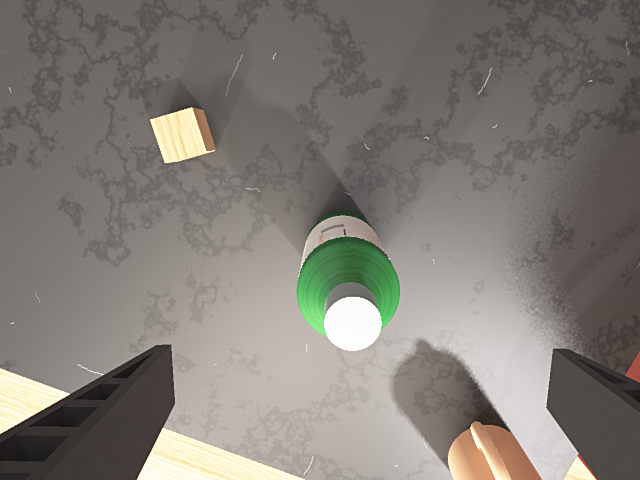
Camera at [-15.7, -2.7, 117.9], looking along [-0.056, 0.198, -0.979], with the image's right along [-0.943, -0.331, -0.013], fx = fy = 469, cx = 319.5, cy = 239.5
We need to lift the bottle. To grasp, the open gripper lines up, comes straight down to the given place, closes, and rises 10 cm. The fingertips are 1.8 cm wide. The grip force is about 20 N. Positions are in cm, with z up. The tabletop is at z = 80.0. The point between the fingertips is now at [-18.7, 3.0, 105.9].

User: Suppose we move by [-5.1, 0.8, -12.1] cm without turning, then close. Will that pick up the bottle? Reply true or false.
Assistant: false
